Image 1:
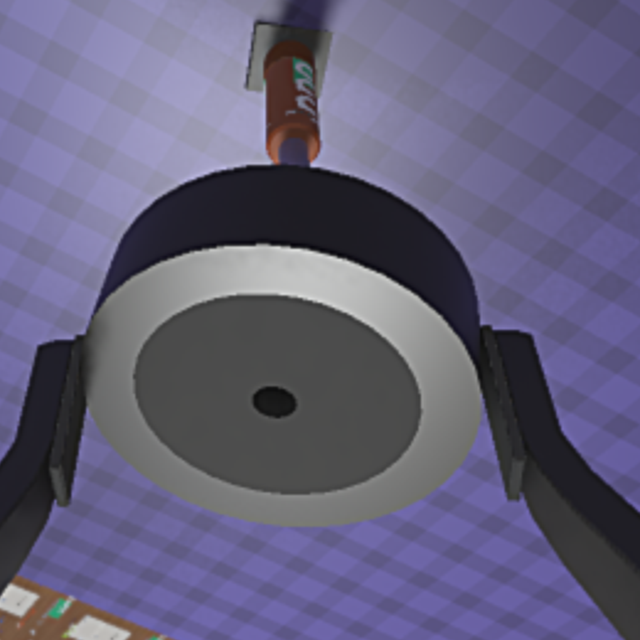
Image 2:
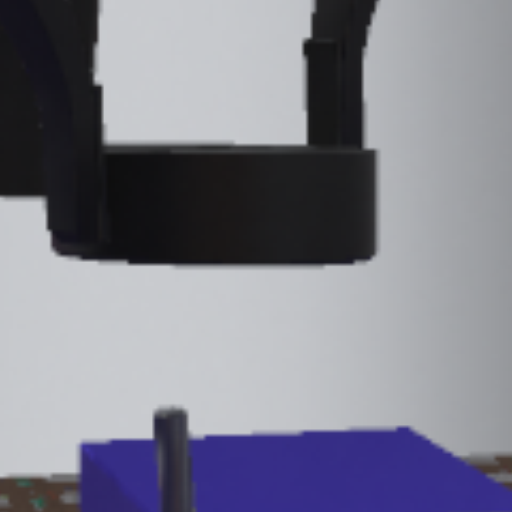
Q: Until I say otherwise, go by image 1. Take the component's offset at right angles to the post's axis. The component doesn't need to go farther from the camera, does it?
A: Yes, it does.
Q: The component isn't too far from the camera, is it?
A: No, it isn't.
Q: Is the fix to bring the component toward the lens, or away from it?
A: Away from the lens, 9.8 mm.
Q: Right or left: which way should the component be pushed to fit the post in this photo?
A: It should be pushed to the right.
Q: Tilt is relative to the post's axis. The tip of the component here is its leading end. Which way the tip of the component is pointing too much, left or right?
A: It points too much to the right.
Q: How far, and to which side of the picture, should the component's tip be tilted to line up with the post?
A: 8° to the left
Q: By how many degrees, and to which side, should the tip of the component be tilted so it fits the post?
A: 8° to the left
